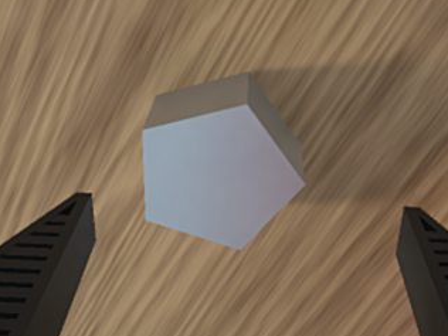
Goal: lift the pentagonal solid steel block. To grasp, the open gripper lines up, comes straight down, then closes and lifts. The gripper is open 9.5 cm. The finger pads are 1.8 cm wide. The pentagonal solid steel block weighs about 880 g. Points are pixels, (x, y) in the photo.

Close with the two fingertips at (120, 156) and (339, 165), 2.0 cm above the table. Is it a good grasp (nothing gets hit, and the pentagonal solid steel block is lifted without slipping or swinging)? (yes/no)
yes
